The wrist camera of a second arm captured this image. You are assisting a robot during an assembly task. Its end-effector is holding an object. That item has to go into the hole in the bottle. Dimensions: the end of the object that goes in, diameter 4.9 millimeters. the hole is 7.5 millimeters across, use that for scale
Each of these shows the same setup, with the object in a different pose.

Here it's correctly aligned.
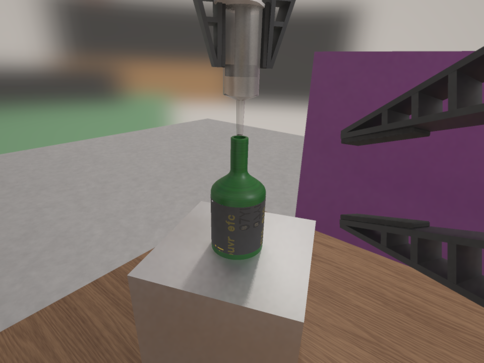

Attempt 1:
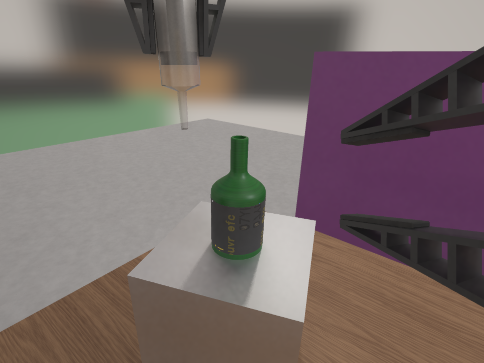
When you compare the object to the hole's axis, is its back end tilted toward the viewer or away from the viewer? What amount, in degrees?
0 deg
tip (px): x=184, y=128
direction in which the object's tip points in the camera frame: [0.00, 0.92, 0.39]
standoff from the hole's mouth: 6.5 mm

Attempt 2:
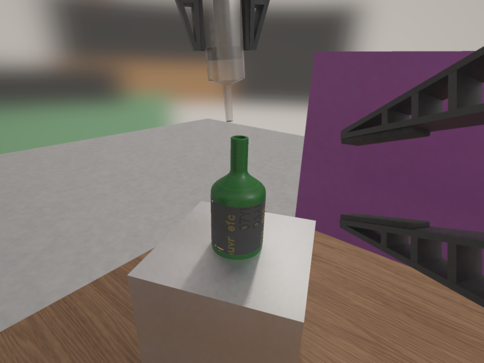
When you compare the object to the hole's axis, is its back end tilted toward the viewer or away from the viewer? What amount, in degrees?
1 deg toward
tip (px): x=229, y=121
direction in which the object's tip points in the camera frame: [0.05, 0.91, 0.40]
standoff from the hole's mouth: 9.9 mm

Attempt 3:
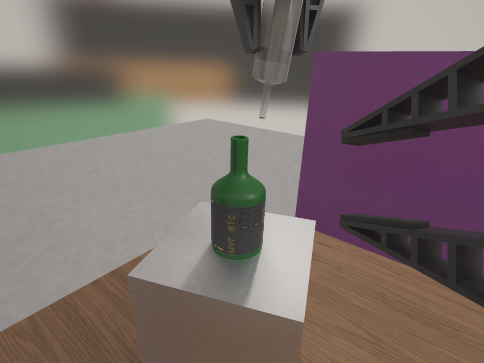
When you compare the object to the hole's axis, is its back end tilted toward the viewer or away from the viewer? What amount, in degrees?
5 deg toward
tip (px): x=262, y=117
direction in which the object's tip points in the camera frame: [-0.14, 0.87, 0.46]
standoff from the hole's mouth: 10.5 mm

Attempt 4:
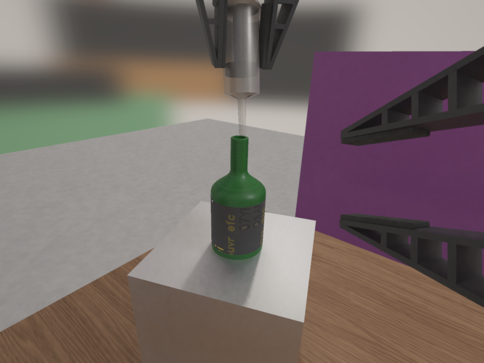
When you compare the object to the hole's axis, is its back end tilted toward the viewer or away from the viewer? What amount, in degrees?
10 deg away
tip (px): x=242, y=134
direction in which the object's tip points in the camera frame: [0.02, 0.97, 0.23]
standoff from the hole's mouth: 2.3 mm

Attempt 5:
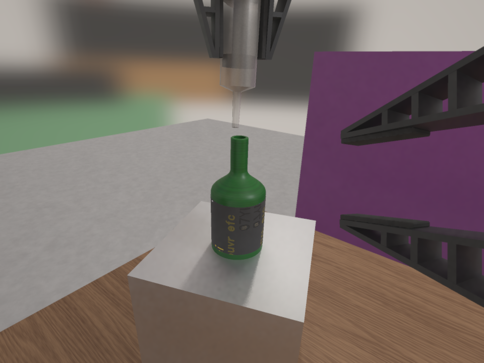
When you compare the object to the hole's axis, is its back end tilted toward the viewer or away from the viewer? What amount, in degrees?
4 deg away
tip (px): x=235, y=127
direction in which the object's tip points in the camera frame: [-0.06, 0.95, 0.32]
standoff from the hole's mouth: 6.1 mm

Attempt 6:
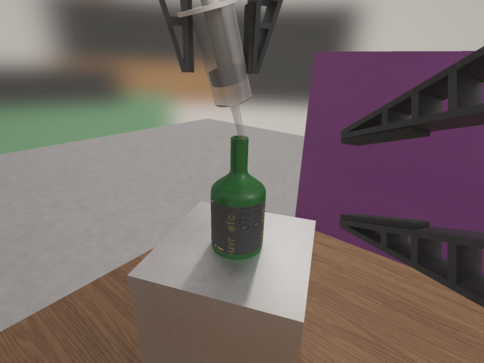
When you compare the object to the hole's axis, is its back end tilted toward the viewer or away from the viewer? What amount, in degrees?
12 deg toward
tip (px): x=242, y=137
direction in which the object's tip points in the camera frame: [0.21, 0.80, 0.56]
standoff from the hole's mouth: 1.1 mm
